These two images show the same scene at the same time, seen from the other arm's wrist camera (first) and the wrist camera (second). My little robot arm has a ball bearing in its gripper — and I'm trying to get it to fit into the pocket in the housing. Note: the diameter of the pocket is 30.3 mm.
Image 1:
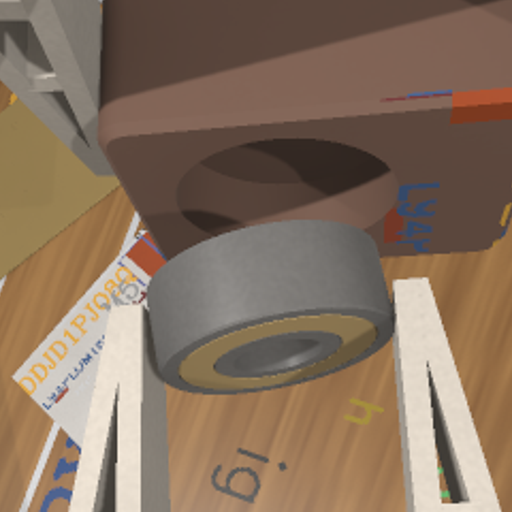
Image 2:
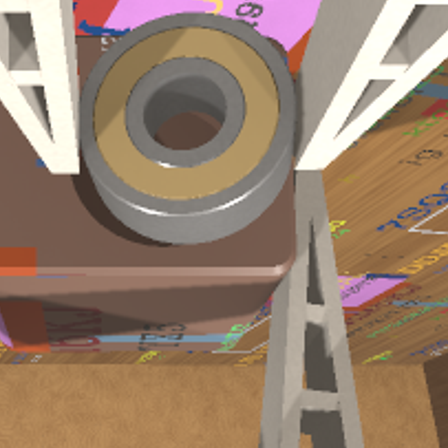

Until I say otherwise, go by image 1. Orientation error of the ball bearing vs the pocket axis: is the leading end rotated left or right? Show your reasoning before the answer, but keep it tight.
Leading end at [261, 278]
10 mm back along its center line: [277, 351]
If it were straight, that would be at [262, 352]
The difference has a component of 14.6 px right
At about 7.99 px/mm, that's 14.6 / 7.99 = 1.8 mm
Its tail end leans asin(1.8 / 10) = 10° that way, so its leading end points left
Answer: Left
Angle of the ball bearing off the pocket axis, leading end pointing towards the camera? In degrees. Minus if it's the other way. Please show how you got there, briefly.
Leading end at [261, 278]
10 mm back along its center line: [277, 351]
If it were straight, that would be at [262, 352]
The difference has a component of 0.2 px towards the camera
At about 2.45 px/mm, that's 0.2 / 2.45 = 0.1 mm
Its tail end leans asin(0.1 / 10) = 1° that way, so its leading end points away from the camera
Answer: -1
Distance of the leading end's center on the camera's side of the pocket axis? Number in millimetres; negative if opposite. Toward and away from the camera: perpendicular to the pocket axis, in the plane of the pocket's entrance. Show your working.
Image 1: leading end at [261, 278], pocket at [286, 199]
Image 2: leading end at [189, 147], pocket at [161, 158]
Let g be the gap along the axis, d the offset away from image 1's camera, and s the offset to the right in image 1
s ≈ -3.4 mm
In image 1 it looks 9.8 mm out along the axis: 0.88 g + 0.47 d + 0.01 s = 9.8
In image 2 it looks 2.3 mm out along the axis: 0.43 g + 0.9 d - 0.08 s = 2.3
Solving: g = 13.4 mm, d = -4.1 mm
Answer: 4.1
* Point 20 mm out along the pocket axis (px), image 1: [289, 338]
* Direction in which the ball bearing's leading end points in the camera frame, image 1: [-0.18, -0.95, 0.26]
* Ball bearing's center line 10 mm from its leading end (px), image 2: [184, 113]
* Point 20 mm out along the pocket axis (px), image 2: [173, 95]
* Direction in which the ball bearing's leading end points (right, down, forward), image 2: [0.17, 0.17, 0.97]
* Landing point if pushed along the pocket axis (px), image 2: [180, 184]
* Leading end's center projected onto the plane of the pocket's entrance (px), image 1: [260, 184]
